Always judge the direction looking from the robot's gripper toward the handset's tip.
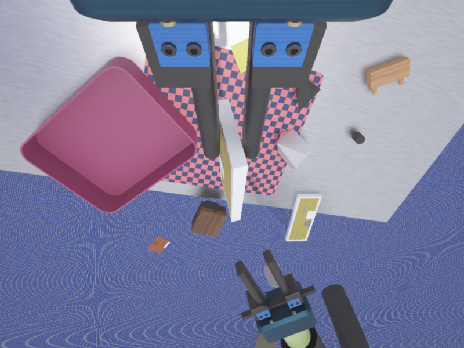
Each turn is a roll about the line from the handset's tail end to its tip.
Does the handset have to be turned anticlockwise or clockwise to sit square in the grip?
Clockwise
